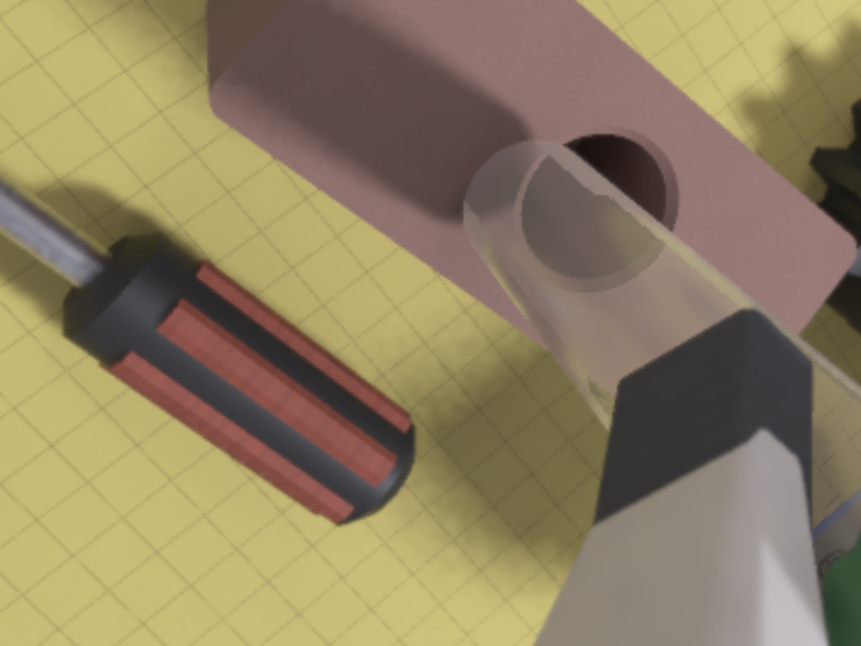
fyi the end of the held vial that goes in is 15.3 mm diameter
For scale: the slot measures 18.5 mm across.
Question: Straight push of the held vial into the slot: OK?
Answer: No. Move the held vial 10 mm right and 4 mm toward the bottom of the picture. Then slide it straight in.
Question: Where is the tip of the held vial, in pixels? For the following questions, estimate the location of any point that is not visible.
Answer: (527, 203)
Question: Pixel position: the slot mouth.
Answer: (598, 209)
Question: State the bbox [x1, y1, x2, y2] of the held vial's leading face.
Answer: [467, 144, 585, 261]
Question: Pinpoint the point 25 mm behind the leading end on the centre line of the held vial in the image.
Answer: (594, 273)
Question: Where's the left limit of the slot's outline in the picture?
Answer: (523, 220)
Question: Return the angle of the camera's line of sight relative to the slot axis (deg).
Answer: 24°
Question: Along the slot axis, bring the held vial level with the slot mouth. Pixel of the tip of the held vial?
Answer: (516, 188)
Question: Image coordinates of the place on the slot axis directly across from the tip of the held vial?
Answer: (612, 224)
